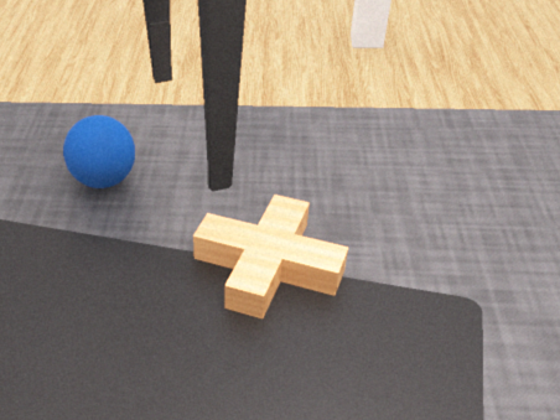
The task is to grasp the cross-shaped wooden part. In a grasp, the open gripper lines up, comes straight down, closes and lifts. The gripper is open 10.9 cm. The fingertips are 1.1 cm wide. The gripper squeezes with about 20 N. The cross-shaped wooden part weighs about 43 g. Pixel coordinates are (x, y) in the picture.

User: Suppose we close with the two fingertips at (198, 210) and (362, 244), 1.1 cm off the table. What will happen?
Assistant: It's held firmly, and lifts cleanly.
